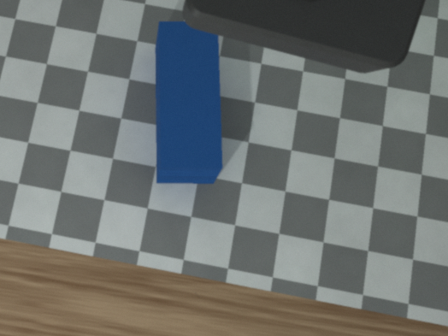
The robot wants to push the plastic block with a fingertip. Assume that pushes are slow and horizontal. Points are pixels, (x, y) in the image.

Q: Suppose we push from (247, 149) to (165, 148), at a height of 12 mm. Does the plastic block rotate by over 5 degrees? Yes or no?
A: Yes
